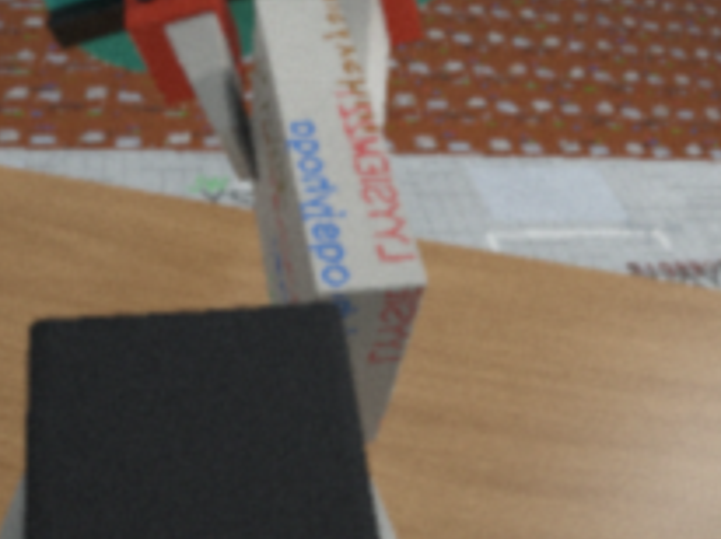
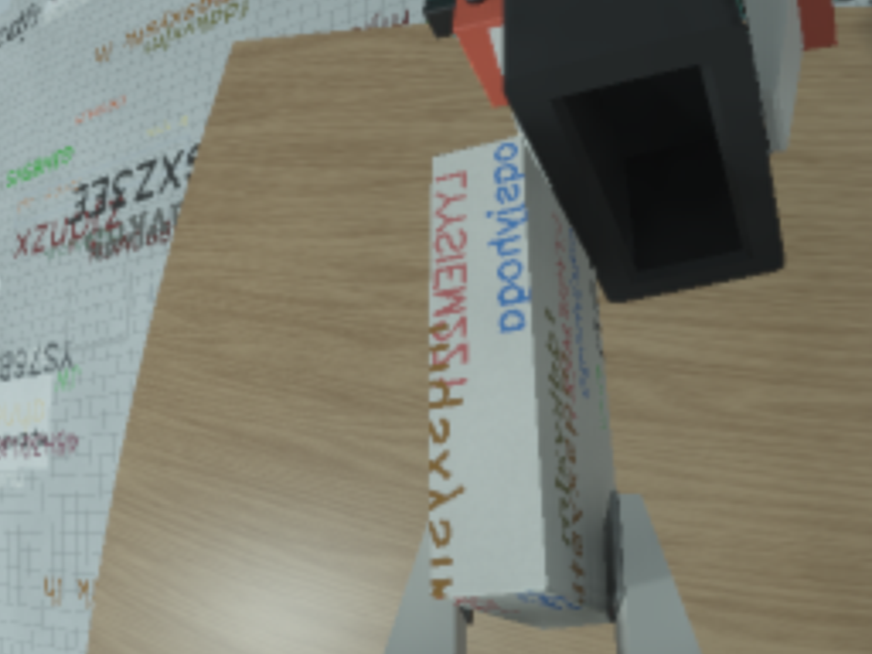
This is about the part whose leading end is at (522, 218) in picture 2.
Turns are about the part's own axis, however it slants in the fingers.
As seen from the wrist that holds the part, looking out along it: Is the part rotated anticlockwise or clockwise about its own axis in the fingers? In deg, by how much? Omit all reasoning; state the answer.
17 degrees anticlockwise

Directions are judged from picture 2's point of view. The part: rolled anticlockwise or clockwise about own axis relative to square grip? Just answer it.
anticlockwise

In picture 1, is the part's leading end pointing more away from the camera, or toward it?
toward
